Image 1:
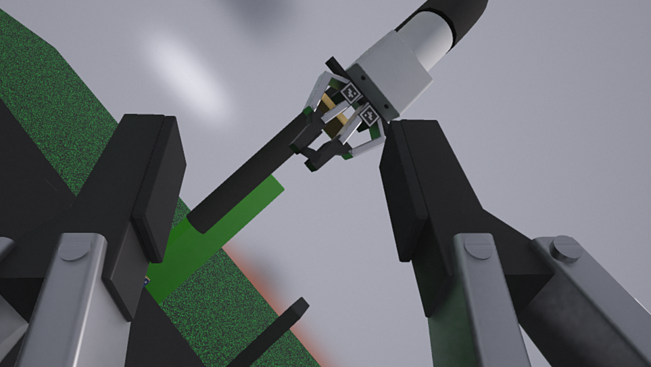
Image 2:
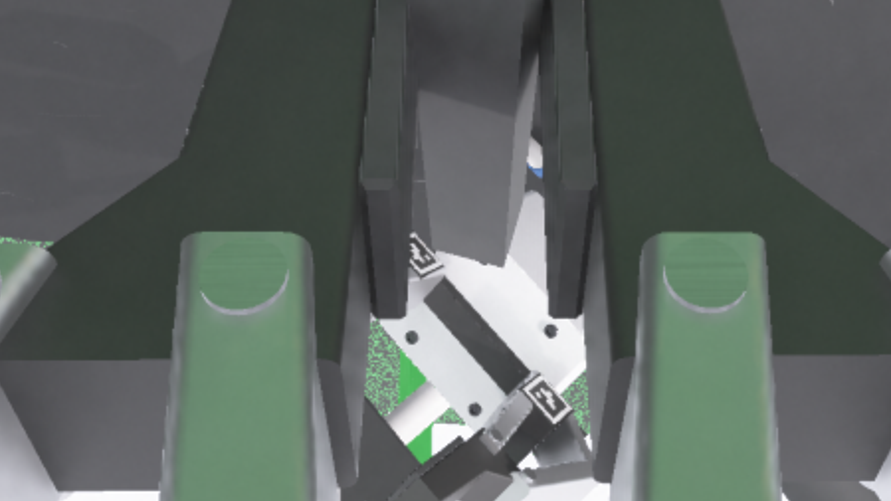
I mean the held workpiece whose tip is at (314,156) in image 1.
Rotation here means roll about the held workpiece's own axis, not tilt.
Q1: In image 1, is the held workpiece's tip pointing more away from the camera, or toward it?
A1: Toward
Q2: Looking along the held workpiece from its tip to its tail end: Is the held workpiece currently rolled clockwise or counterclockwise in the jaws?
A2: Counterclockwise
